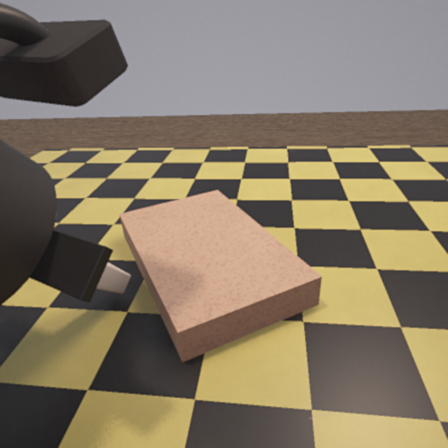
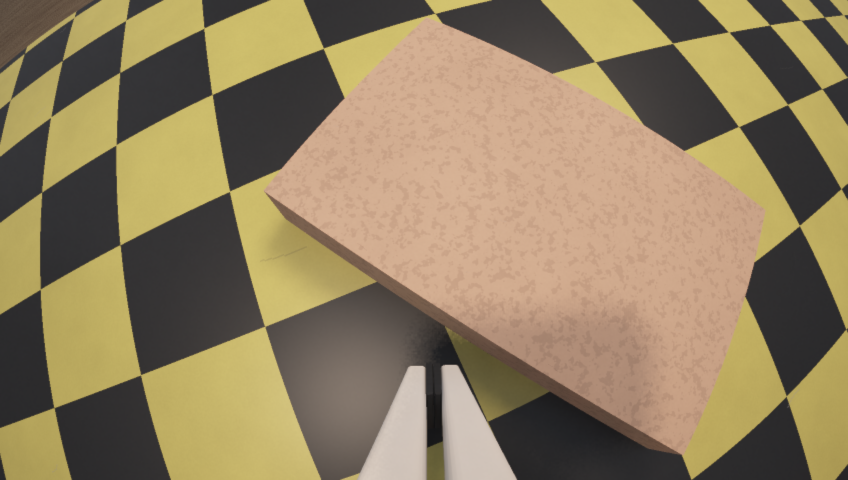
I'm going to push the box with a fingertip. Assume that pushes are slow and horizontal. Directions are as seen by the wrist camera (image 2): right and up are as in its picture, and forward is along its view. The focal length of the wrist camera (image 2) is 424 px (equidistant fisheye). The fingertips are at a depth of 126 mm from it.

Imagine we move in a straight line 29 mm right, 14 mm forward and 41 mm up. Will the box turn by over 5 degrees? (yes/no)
no
